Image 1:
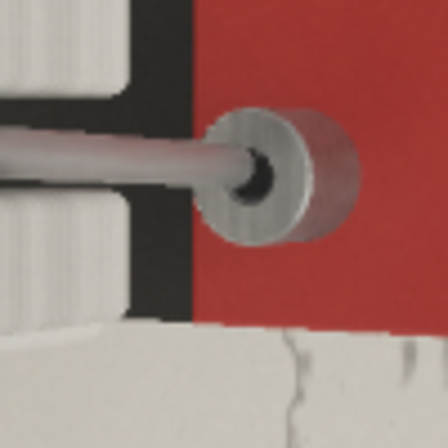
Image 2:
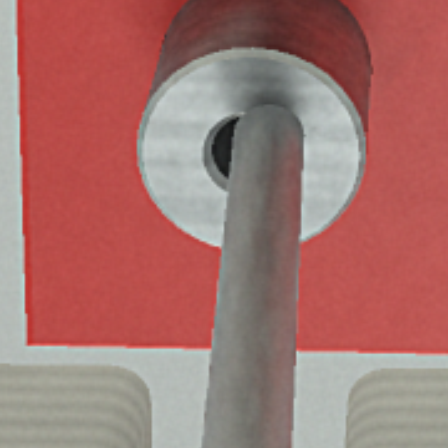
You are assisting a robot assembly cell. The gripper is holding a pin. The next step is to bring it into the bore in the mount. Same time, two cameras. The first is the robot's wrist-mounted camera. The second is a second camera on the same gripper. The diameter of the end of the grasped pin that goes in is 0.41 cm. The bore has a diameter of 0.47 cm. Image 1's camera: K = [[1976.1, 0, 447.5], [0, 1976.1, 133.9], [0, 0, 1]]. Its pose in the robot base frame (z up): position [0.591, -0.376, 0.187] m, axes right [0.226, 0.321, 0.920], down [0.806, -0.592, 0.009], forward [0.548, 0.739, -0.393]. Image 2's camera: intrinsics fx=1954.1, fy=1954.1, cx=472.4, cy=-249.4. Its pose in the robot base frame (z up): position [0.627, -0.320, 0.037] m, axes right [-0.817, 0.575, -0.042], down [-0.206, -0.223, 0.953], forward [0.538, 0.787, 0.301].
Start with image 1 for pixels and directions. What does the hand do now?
Tilt the pin's back end 2° toward the bottom of the picture, pivoting on its tip. Move the pin 1 mm toward the bottom of the picture and 1 mm toward the viewer. Then guide it straight in.
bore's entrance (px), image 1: (248, 177)
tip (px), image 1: (234, 166)
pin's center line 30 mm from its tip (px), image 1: (65, 156)
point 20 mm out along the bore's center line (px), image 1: (137, 180)
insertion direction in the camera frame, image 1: [0.39, 0.00, 0.92]
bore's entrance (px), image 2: (251, 155)
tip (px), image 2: (268, 135)
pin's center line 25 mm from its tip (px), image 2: (249, 416)
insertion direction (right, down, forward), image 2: [-0.02, -0.30, 0.95]
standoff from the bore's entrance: 0 mm
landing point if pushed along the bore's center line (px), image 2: (269, 133)
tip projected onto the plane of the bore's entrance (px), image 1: (235, 166)
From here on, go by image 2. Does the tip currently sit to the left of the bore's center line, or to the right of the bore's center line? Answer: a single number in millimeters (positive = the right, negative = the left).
1
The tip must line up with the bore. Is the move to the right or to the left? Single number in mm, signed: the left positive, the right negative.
1
